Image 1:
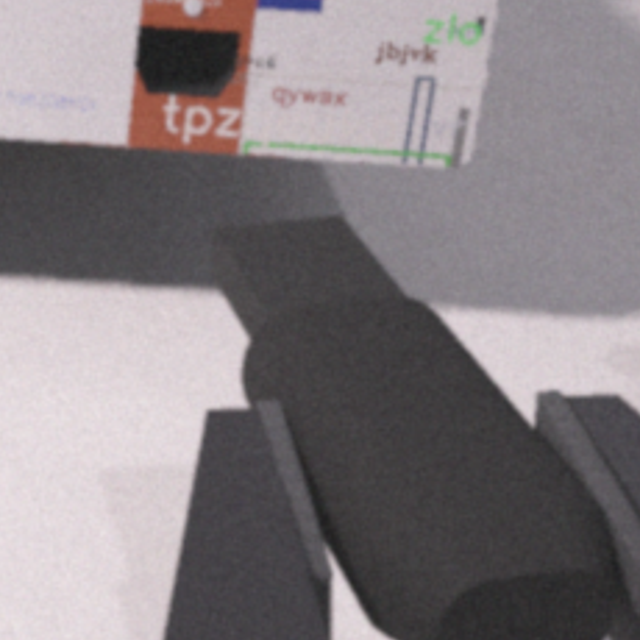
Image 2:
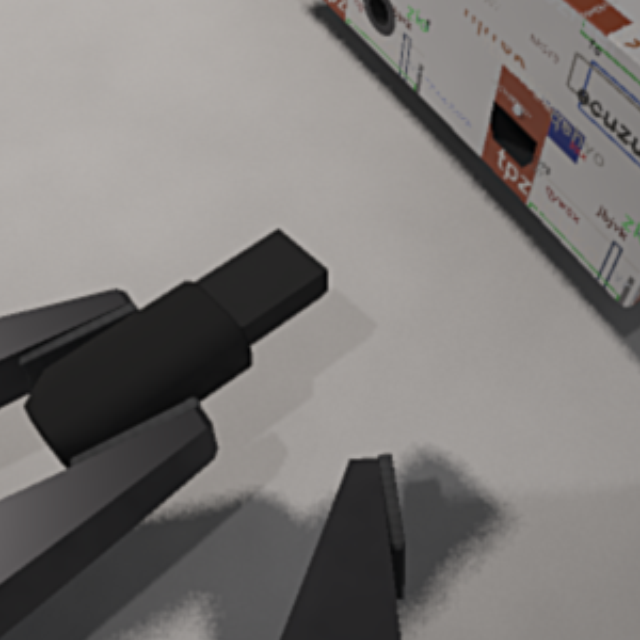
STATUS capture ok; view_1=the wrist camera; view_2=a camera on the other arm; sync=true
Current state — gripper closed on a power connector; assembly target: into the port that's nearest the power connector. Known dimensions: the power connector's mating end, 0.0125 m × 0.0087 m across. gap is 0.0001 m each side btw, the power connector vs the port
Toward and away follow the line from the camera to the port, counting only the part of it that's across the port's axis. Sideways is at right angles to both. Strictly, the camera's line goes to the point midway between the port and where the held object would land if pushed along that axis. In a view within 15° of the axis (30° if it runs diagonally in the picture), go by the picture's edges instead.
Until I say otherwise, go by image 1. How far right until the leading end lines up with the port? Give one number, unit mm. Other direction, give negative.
-2

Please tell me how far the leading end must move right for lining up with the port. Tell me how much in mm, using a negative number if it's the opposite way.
-2

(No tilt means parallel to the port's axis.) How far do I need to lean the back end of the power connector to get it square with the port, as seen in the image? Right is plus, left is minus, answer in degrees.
-8°

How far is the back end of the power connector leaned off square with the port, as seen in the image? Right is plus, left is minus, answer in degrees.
8°

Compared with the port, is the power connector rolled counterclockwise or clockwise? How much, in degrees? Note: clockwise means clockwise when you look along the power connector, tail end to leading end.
Counterclockwise, 7°

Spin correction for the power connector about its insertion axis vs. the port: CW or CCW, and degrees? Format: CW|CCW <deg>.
CW 7

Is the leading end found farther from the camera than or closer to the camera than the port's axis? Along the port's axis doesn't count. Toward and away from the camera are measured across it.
Farther

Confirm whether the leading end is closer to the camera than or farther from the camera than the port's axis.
Farther
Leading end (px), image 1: x=276, y=262
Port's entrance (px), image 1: x=186, y=62
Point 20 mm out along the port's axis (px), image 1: x=207, y=125
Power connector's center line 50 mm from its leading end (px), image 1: x=518, y=614
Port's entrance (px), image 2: x=511, y=137
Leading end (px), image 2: x=304, y=265
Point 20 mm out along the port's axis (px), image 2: x=426, y=179
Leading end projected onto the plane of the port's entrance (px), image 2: x=520, y=156
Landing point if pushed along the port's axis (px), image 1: x=209, y=81
